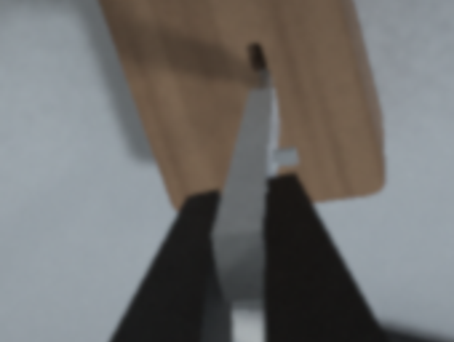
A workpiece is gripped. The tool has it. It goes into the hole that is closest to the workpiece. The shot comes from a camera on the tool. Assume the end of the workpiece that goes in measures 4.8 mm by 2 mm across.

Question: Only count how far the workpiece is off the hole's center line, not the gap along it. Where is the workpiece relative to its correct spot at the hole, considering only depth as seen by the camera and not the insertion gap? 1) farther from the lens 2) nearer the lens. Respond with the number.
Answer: 1
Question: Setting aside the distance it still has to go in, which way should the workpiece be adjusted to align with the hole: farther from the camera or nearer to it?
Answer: Nearer
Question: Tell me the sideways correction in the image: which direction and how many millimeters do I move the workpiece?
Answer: Left, 2.3 mm
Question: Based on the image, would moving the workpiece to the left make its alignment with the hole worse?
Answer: No
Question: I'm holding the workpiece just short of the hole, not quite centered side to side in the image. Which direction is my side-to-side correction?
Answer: Leftward.
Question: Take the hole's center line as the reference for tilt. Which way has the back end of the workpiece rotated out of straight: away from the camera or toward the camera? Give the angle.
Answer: Toward the camera, 15.9°
